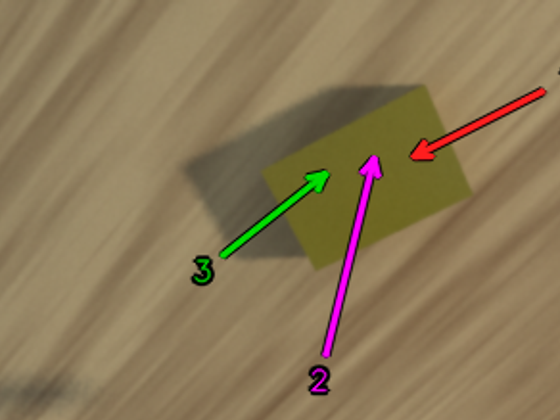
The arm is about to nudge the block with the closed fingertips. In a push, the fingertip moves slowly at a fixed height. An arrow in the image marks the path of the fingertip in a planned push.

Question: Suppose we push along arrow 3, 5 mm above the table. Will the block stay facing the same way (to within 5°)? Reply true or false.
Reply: false
